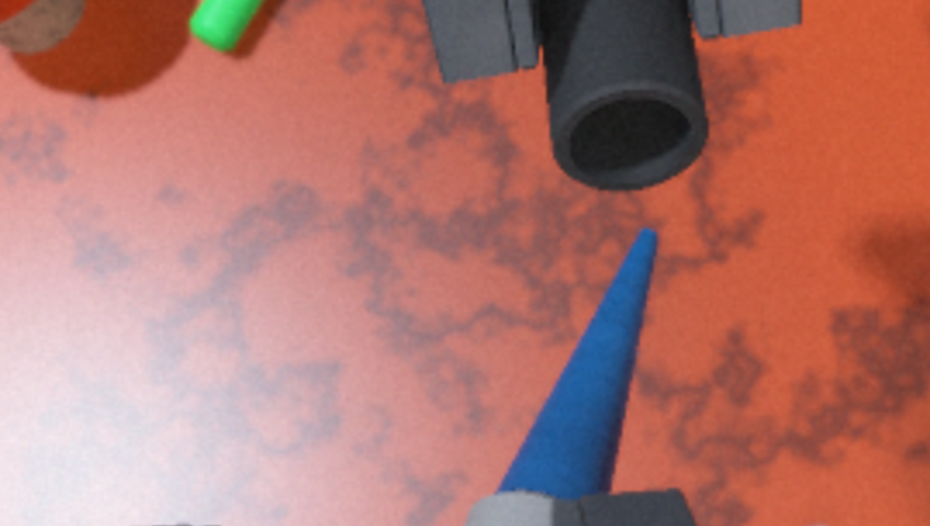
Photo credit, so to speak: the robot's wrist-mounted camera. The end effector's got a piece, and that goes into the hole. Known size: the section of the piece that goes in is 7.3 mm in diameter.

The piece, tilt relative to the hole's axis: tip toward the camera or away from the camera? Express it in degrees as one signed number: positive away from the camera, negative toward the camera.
6
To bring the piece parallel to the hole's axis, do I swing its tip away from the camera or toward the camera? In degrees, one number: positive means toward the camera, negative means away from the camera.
6
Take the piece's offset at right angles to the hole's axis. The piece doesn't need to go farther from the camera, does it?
Yes, it does.
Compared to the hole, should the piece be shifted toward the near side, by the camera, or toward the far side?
Toward the far side, 2 mm.
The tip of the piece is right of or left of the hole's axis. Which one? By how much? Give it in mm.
0 mm
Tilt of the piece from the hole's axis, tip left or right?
right
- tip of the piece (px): (649, 236)
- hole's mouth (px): (630, 142)
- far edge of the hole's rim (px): (635, 183)
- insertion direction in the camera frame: [0.01, -0.81, 0.59]
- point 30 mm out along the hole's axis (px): (674, 478)
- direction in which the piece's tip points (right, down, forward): [0.36, -0.75, 0.56]
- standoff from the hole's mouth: 11 mm
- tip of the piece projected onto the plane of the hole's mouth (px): (633, 122)
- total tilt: 21 degrees
